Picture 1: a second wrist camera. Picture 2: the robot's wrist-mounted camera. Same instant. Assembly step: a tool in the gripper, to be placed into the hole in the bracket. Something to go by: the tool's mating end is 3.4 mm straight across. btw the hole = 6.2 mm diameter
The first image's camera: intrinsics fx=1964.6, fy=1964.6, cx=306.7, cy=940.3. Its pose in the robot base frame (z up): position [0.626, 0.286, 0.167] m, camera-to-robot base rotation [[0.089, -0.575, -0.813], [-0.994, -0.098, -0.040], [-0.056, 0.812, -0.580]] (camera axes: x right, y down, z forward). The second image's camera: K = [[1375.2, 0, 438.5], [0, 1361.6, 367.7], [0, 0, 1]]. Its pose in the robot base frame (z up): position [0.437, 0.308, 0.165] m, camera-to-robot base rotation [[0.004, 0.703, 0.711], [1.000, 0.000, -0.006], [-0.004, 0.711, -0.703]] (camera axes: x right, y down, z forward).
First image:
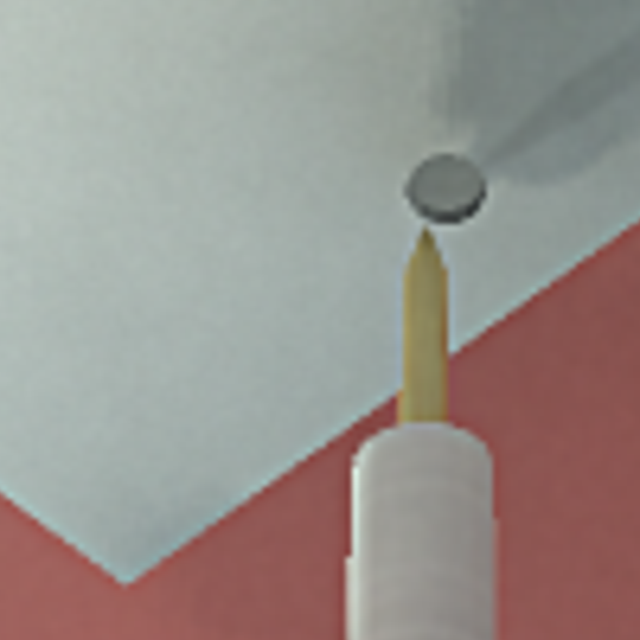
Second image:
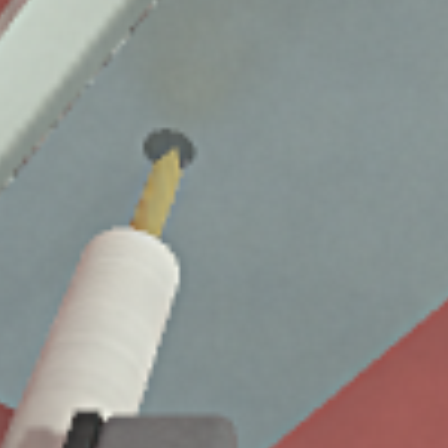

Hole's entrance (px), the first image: (446, 190)
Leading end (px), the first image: (426, 228)
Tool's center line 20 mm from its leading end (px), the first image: (424, 420)
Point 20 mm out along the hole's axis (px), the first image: (442, 353)
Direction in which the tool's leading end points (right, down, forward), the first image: [0.04, -0.88, 0.48]
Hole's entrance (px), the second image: (169, 150)
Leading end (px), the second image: (174, 150)
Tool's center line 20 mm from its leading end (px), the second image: (140, 243)
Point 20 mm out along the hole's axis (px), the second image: (143, 257)
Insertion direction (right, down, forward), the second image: [0.00, -0.71, 0.70]
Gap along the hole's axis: 3 mm
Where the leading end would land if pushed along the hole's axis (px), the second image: (177, 137)
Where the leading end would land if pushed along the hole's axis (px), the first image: (427, 209)

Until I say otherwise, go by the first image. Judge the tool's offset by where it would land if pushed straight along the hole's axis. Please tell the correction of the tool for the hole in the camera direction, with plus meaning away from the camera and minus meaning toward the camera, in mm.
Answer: -2 mm

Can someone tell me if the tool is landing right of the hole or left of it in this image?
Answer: It's landing left of it.

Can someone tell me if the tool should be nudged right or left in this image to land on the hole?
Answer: It should be nudged right.

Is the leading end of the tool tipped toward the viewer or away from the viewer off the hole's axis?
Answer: Toward

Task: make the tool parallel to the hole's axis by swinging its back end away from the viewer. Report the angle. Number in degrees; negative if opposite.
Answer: -7
